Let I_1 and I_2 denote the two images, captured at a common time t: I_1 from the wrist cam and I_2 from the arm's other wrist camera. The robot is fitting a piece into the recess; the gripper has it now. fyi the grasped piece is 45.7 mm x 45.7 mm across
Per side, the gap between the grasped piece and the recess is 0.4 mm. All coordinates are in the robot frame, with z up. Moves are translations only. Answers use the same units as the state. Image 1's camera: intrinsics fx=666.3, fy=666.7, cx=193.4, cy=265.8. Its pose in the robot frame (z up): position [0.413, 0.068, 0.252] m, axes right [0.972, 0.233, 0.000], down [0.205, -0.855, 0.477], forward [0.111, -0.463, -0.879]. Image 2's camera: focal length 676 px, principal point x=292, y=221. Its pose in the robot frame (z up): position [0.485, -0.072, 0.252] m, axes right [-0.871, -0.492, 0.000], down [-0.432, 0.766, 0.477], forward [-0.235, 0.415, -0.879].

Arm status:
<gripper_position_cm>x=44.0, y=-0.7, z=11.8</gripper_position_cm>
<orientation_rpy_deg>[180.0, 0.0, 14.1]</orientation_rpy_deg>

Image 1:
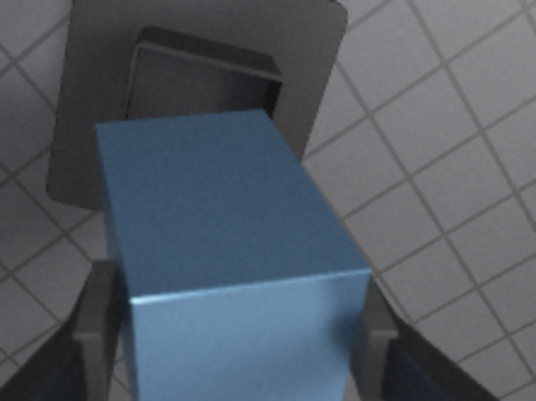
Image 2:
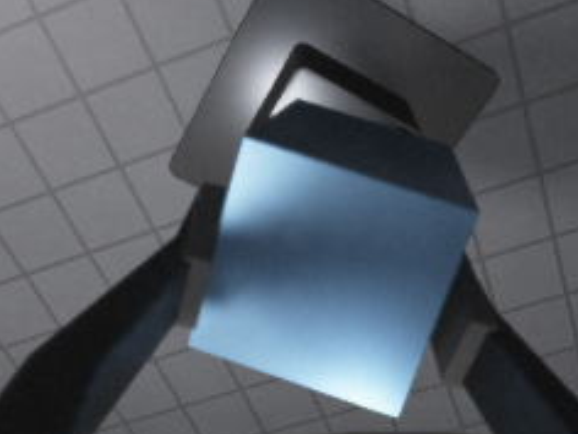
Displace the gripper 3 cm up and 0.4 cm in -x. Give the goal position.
x=43.6, y=-0.7, z=14.8
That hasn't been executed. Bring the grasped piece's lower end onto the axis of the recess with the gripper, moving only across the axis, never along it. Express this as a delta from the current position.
x=0.2, y=0.6, z=0.0
